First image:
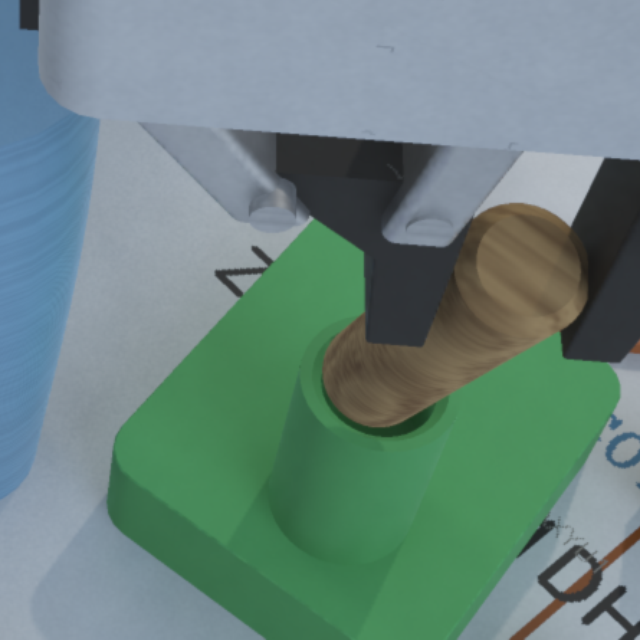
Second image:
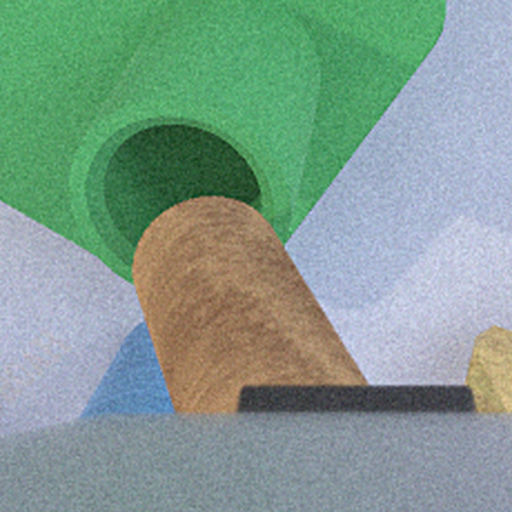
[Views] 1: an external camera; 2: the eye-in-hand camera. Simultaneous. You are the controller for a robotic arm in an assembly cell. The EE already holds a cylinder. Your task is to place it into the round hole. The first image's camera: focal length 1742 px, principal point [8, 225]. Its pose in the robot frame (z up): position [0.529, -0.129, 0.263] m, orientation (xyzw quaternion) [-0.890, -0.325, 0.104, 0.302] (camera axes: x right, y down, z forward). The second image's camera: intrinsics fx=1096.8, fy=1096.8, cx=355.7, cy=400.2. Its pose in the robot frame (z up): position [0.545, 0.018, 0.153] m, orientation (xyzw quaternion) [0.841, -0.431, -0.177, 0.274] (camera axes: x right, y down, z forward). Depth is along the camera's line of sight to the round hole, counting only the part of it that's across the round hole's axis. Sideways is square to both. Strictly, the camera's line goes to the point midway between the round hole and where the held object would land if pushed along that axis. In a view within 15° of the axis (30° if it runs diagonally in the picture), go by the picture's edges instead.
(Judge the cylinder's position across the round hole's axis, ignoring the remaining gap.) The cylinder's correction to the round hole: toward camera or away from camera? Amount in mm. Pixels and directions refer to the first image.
Away from camera, 4.0 mm.

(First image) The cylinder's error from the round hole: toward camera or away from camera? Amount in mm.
Toward camera, 4.0 mm.

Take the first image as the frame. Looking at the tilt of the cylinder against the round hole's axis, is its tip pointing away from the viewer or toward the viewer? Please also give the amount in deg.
away, 18.8°

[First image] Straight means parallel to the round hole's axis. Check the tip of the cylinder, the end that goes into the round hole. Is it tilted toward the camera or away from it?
Away from it

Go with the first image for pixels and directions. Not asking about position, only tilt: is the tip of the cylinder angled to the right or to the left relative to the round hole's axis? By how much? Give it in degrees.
left, 11.0°
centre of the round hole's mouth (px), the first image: [380, 381]
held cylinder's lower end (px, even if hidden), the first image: [371, 376]
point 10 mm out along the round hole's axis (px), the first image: [394, 342]
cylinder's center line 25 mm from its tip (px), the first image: [425, 338]
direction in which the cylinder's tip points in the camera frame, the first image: [-0.07, 0.27, 0.96]
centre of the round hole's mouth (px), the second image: [180, 206]
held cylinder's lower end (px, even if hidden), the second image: [205, 260]
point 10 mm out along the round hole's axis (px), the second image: [160, 255]
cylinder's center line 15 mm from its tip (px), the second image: [237, 330]
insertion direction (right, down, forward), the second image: [0.06, -0.61, 0.79]
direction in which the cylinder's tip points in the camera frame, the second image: [-0.30, -0.51, 0.80]
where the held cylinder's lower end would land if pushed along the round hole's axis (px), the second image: [215, 228]
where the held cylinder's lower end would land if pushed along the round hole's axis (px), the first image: [363, 400]
